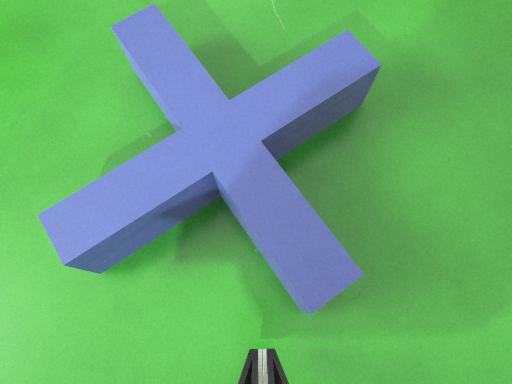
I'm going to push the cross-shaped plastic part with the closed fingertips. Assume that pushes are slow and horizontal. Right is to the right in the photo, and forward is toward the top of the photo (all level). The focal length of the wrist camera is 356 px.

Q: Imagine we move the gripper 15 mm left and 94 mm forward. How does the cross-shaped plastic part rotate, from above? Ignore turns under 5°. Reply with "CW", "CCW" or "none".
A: none
